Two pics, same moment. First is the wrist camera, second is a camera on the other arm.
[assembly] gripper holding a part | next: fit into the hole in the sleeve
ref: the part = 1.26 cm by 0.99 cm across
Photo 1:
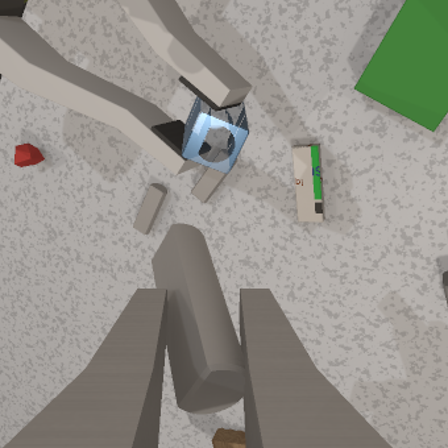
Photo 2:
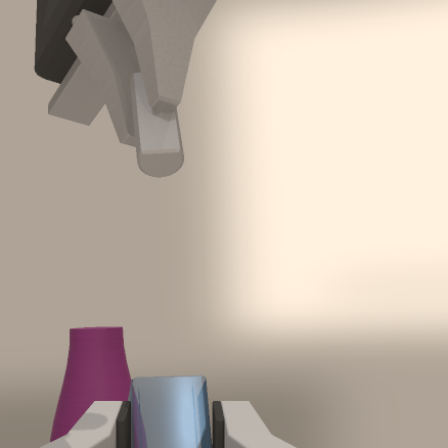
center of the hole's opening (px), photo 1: [214, 144]
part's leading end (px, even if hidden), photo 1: [176, 245]
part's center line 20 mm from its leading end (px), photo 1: [193, 314]
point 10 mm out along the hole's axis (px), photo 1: [215, 157]
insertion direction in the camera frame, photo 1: [0.00, -0.52, 0.86]
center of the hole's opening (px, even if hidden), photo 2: [165, 387]
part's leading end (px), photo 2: [160, 161]
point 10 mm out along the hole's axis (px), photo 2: [163, 347]
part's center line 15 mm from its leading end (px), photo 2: [156, 125]
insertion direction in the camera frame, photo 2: [0.07, 0.87, -0.49]
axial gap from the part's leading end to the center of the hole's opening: 59 mm
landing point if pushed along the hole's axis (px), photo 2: [175, 374]
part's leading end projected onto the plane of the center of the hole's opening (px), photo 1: [187, 137]
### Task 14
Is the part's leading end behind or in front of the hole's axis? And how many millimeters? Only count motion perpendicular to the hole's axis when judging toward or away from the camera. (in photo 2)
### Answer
in front, 9 mm
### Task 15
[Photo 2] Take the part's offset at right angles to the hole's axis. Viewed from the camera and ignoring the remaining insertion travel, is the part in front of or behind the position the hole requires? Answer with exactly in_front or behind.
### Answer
in_front
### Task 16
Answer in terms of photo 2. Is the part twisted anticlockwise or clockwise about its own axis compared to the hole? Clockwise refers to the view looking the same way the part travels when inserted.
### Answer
clockwise
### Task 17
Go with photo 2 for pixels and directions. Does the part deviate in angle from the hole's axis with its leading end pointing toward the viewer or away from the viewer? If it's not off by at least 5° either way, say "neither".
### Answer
toward
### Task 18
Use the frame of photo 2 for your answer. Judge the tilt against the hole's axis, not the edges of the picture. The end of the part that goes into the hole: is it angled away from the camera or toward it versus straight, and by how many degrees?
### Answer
Toward the camera, 13°
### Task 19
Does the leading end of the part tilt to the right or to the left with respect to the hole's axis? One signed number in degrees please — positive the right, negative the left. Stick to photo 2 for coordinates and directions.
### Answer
2
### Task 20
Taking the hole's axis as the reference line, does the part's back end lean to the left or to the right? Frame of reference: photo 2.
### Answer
left
